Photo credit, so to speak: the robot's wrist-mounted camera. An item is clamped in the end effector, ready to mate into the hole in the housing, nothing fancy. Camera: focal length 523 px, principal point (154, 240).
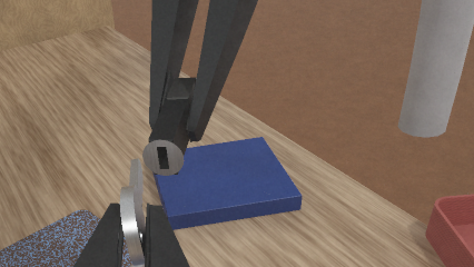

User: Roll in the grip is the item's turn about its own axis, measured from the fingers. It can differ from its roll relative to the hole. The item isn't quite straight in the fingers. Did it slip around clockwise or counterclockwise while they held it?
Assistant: It slipped around counterclockwise, 14 degrees.
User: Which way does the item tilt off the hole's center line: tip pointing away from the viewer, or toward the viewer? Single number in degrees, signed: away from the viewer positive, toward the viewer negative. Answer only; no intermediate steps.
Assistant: 14
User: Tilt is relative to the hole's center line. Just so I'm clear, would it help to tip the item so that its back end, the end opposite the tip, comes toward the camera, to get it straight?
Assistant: No
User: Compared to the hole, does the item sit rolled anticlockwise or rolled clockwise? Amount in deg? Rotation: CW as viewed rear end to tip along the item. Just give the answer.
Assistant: 4° anticlockwise
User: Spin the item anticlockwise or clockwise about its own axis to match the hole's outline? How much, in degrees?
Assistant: 4° clockwise
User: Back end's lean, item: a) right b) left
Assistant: a
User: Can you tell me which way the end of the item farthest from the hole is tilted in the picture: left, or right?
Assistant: Right
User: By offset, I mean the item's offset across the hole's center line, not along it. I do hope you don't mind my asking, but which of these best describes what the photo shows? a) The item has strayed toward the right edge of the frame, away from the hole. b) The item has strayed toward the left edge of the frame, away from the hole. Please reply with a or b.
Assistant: b
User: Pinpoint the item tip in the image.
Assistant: (137, 166)
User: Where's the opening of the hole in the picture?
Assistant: (163, 158)
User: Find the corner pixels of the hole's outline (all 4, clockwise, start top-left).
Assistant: (156, 146), (166, 146), (169, 169), (160, 168)
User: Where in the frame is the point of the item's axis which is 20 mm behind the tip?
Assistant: (136, 195)
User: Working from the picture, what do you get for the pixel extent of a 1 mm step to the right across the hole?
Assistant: 3.1
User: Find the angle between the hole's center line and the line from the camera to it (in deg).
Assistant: 36
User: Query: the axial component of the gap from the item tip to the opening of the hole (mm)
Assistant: 6
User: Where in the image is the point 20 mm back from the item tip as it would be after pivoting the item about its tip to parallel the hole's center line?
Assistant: (121, 204)
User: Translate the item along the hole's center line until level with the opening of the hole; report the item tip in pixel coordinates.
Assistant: (142, 155)
